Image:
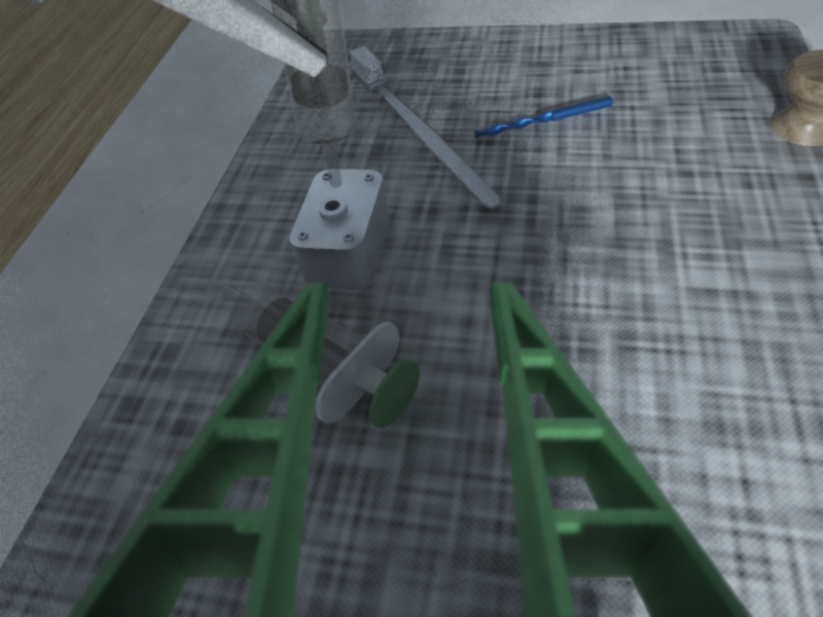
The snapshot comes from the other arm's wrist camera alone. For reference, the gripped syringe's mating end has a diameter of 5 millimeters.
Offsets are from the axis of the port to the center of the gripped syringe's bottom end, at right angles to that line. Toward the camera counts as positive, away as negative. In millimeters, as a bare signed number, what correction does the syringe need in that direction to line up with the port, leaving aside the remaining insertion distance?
-2
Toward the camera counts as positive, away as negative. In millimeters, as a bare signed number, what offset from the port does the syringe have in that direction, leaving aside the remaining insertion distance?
2
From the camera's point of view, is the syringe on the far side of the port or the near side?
The near side
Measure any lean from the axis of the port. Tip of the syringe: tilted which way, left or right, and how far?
5° to the left
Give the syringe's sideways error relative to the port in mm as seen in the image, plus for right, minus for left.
+3 mm
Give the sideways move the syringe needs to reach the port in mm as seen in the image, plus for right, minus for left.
-3 mm
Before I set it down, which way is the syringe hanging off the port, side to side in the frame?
Right
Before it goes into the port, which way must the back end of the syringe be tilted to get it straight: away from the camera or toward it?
The back end must be tilted 3° toward the camera.
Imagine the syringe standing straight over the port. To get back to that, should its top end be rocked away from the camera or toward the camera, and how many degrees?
Toward the camera, 3 degrees.
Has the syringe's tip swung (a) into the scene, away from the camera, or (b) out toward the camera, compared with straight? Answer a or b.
b
